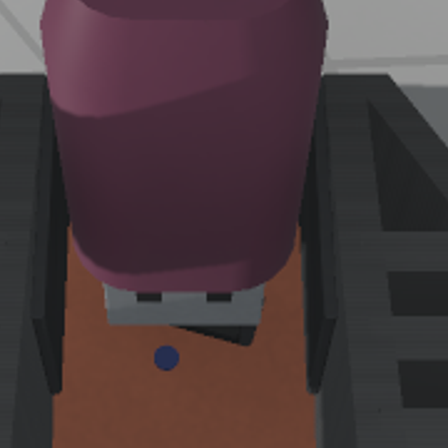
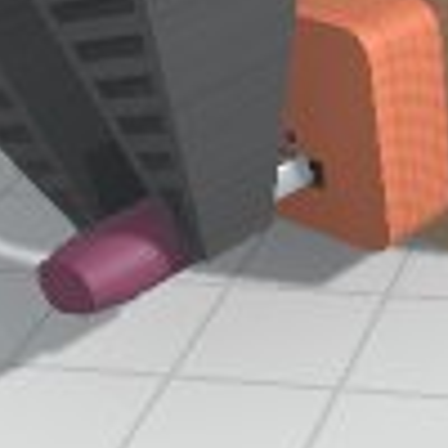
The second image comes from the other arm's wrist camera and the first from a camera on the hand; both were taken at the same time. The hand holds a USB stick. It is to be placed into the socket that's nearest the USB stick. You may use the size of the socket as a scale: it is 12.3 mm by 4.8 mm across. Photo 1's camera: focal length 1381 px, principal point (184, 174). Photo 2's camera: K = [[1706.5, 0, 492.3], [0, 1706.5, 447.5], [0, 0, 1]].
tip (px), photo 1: (184, 300)
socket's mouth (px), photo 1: (185, 301)
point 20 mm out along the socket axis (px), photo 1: (185, 182)
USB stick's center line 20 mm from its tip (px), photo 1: (184, 178)
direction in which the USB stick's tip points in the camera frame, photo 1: [0.00, 0.49, 0.87]
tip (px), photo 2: (285, 167)
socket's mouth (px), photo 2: (295, 167)
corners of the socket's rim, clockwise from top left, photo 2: (266, 143), (322, 162), (326, 190), (270, 171)
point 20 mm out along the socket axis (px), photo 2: (202, 219)
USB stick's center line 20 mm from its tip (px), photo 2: (190, 219)
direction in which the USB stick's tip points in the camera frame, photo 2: [0.63, -0.49, 0.60]
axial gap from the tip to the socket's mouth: 2.1 mm
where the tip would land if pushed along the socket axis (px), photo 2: (294, 162)
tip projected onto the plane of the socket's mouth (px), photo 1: (184, 310)
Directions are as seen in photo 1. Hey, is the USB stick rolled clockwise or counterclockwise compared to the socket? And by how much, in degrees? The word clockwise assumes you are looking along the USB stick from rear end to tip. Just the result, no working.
counterclockwise, 17 deg
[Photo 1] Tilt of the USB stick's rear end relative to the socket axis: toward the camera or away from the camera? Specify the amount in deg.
0 deg
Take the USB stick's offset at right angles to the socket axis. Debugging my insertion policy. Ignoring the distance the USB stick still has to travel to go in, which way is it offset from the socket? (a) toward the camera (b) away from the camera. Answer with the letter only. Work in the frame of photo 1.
a
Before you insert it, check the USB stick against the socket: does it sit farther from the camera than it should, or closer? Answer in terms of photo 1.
Closer
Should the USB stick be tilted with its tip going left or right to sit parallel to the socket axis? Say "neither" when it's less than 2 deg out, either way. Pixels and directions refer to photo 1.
neither
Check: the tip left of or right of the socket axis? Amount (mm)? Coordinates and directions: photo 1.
left, 0.1 mm
